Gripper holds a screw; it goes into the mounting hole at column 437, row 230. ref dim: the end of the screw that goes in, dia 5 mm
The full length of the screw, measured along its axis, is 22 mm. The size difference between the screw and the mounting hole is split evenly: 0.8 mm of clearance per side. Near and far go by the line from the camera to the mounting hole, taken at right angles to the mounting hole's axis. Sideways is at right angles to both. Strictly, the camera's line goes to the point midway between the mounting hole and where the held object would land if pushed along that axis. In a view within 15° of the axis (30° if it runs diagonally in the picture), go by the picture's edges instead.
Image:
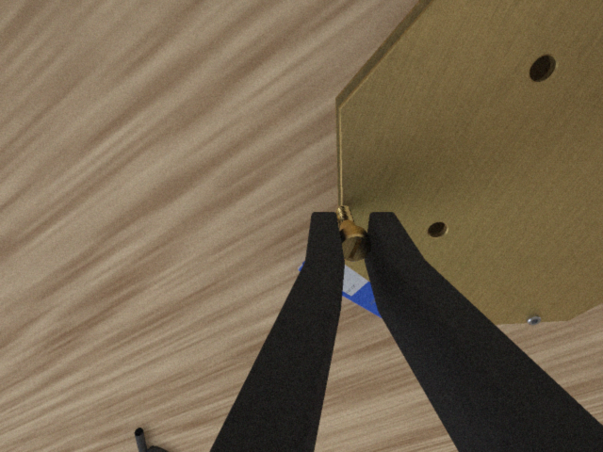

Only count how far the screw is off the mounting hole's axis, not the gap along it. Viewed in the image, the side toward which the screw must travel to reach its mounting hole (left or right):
Right
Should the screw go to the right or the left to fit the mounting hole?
It should go to the right.
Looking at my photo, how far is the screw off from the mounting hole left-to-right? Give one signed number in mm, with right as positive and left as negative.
-26.4 mm
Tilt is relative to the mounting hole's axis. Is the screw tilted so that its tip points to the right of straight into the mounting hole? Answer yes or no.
no
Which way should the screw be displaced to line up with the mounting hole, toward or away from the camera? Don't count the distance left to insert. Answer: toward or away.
away
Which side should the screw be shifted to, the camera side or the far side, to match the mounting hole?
The far side, 23.4 mm.
